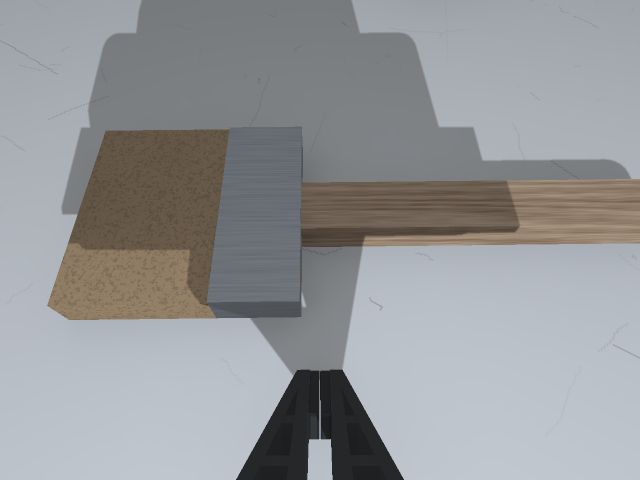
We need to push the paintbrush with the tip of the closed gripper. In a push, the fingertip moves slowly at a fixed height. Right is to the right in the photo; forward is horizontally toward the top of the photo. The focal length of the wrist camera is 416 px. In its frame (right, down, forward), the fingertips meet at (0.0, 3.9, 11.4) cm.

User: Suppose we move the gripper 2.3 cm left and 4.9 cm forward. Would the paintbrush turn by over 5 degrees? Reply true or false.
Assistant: true
